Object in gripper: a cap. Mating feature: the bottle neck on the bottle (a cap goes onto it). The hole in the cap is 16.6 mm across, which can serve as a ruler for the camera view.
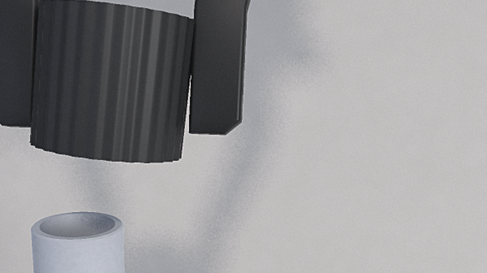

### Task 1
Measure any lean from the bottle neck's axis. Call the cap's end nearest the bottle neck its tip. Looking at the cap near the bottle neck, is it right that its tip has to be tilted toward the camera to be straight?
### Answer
No
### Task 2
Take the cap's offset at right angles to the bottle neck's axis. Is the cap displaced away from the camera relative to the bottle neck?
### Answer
No
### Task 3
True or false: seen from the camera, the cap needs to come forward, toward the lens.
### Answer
False
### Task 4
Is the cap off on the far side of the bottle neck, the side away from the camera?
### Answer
No
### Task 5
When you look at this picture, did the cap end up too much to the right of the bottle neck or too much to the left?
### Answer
right
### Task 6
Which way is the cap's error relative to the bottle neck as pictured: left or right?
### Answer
Right
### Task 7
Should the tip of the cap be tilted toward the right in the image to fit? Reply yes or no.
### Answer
yes
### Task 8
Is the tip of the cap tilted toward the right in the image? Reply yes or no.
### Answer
no
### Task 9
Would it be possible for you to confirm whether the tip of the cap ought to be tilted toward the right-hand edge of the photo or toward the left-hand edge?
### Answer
It ought to be tilted toward the right-hand edge.
